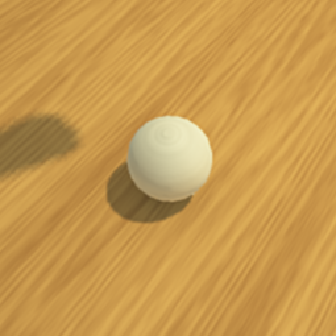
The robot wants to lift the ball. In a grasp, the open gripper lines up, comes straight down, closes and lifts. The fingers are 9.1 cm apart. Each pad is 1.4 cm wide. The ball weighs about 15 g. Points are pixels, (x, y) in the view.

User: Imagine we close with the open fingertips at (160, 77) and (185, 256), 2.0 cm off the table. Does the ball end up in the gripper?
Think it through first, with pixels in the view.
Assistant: Way in: clear.
The fingers overlap it by 1.6 cm from their tips.
Width at the pads: 3.5 cm
Once gripped, the pads press on it about 10° from head-on.
Weight: about 15 g
Center of mass: (170, 158), 0.1 cm horizontally from the middle of where it's gripped
The pads can hold that.
Answer: Yes
